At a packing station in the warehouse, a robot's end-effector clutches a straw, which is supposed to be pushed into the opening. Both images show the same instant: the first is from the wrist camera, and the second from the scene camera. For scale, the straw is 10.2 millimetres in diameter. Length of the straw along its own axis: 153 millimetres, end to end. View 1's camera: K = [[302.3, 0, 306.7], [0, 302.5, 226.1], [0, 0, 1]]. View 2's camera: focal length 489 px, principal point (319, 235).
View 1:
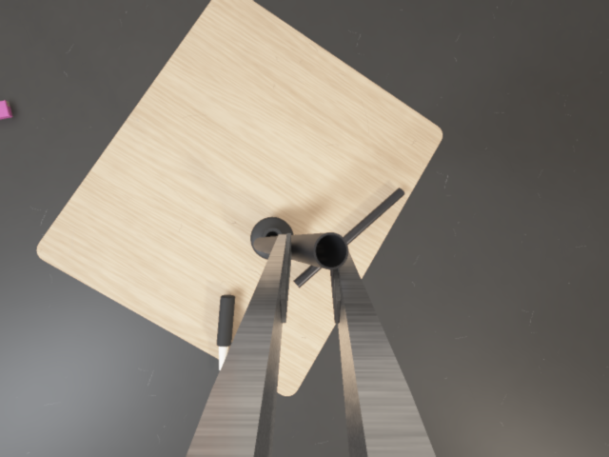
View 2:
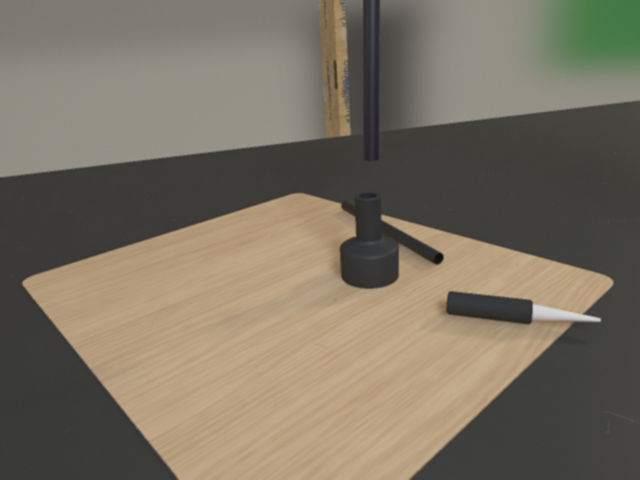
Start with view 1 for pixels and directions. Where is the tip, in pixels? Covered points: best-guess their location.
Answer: (260, 244)
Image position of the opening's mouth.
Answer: (272, 238)
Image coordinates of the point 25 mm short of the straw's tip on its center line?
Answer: (264, 244)
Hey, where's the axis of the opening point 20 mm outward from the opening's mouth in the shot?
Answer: (272, 238)
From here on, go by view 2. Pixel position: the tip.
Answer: (371, 160)
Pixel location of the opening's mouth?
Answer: (367, 195)
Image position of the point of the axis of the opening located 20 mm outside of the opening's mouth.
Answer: (366, 167)
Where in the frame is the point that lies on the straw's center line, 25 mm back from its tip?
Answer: (371, 120)
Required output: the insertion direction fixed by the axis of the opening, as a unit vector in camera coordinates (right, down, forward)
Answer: [0.06, 0.93, 0.37]
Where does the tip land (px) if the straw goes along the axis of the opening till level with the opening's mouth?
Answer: (372, 200)
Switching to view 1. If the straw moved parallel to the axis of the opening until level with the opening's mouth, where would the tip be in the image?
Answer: (261, 243)
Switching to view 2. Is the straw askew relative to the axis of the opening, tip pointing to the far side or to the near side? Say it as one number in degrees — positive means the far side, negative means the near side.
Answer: -9
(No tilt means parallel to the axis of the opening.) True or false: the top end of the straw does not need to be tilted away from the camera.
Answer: True
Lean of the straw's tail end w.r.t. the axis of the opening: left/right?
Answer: right
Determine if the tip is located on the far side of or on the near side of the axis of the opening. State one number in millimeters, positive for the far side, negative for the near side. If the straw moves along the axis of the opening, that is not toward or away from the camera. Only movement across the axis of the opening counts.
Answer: -10
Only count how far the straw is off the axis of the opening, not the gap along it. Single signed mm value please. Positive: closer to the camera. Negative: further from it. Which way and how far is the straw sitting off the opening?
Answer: 10
